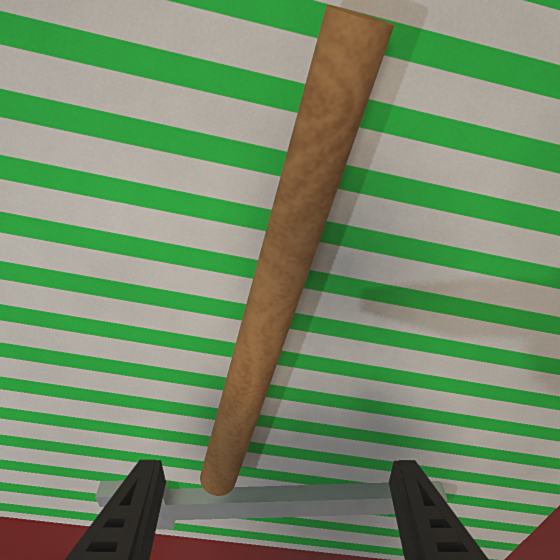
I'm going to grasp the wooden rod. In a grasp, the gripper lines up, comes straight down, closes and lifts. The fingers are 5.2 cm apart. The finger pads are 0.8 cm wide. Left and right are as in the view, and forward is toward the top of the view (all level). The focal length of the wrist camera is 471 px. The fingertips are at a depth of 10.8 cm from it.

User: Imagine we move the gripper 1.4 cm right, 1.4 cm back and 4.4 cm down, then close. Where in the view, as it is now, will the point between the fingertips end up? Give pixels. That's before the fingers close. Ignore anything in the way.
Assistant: (322, 375)

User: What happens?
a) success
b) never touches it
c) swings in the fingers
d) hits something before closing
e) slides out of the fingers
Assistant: b
